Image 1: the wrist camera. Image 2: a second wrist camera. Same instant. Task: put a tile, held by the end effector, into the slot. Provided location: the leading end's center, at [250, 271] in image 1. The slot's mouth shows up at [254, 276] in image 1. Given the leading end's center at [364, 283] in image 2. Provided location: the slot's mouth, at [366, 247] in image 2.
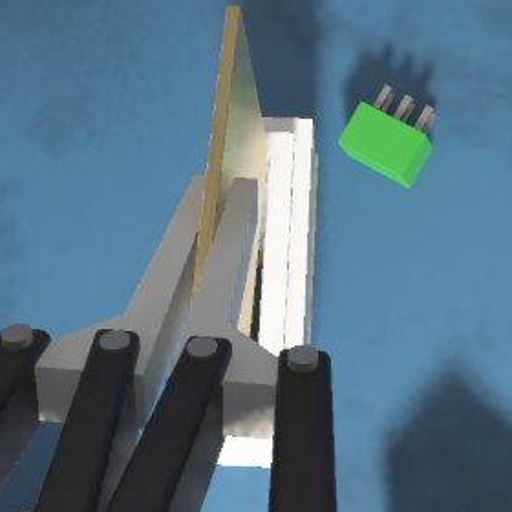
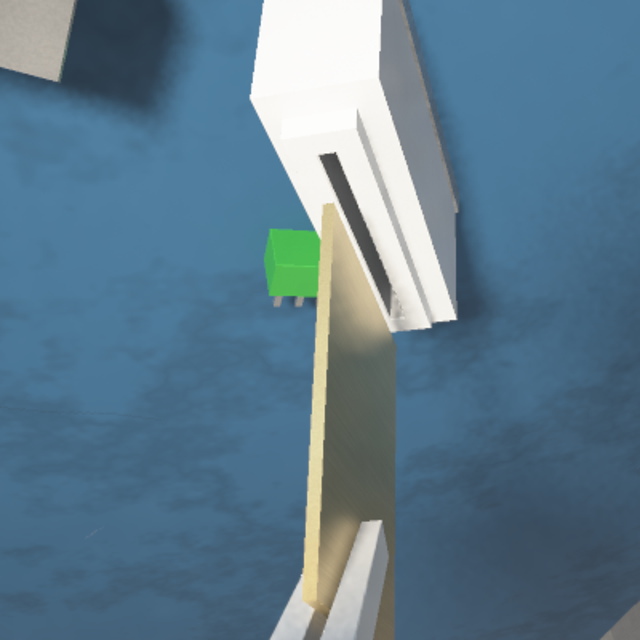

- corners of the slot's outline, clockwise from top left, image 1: [254, 154], [269, 154], [254, 409], [238, 409]
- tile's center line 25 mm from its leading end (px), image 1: [243, 251]
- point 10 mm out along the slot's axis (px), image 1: [251, 271]
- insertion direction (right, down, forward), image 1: [0.02, 0.35, 0.94]
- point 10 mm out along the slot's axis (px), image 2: [365, 276]
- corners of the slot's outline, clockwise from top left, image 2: [318, 156], [335, 153], [404, 317], [390, 319]
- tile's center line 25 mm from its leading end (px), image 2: [362, 366]
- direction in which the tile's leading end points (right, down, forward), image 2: [-0.01, -0.91, 0.41]
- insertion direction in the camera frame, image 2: [0.00, -0.89, 0.46]
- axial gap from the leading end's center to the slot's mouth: 12.7 mm
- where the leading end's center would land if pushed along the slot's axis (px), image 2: [366, 246]
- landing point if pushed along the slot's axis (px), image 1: [254, 278]

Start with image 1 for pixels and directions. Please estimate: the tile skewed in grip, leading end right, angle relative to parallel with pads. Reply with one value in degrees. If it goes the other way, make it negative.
-2

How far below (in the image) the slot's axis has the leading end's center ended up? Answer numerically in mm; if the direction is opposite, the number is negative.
0.5

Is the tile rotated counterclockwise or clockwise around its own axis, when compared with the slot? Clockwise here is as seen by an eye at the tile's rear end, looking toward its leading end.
clockwise

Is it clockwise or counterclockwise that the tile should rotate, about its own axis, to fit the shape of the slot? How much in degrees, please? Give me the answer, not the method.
2° counterclockwise

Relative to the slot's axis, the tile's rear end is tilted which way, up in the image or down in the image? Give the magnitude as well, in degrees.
3° up

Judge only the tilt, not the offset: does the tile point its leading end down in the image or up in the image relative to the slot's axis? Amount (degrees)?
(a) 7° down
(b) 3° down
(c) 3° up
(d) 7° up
b

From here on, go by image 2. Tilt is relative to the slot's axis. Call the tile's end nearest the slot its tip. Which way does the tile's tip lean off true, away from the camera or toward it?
Toward
